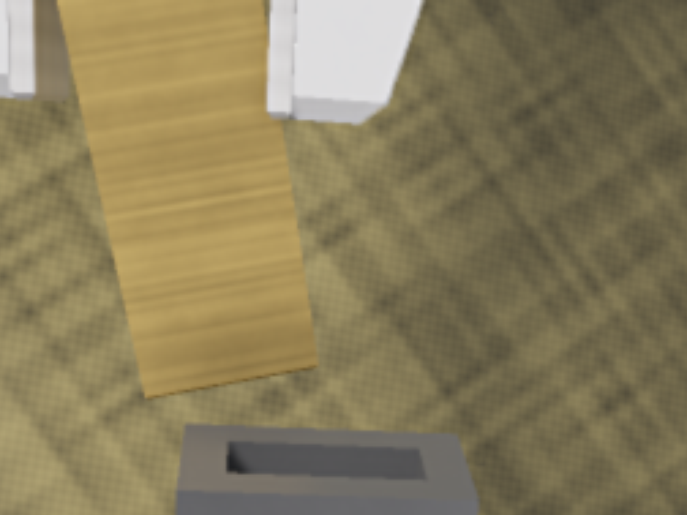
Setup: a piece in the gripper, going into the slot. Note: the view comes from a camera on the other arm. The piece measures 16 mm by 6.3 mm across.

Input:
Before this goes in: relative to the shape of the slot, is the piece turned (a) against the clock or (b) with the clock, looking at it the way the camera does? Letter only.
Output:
a
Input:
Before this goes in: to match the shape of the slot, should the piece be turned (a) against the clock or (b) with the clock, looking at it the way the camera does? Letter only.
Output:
b
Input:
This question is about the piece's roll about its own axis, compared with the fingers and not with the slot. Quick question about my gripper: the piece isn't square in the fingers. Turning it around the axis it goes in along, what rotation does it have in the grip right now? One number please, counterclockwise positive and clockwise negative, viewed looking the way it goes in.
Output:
13°
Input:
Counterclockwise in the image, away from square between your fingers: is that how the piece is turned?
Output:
Yes
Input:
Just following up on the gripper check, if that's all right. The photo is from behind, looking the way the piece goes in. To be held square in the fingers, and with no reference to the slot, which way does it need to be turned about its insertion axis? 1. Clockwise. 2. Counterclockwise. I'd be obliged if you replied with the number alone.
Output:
1
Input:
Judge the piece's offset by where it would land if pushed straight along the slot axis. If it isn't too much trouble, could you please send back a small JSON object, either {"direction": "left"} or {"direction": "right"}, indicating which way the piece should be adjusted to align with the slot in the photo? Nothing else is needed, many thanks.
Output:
{"direction": "right"}
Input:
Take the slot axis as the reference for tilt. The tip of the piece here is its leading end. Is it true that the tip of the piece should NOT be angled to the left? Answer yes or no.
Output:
no
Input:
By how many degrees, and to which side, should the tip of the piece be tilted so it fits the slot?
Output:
11° to the left
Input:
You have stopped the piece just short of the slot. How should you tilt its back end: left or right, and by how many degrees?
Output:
Right, 11°
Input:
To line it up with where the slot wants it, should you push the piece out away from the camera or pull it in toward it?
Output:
Pull in
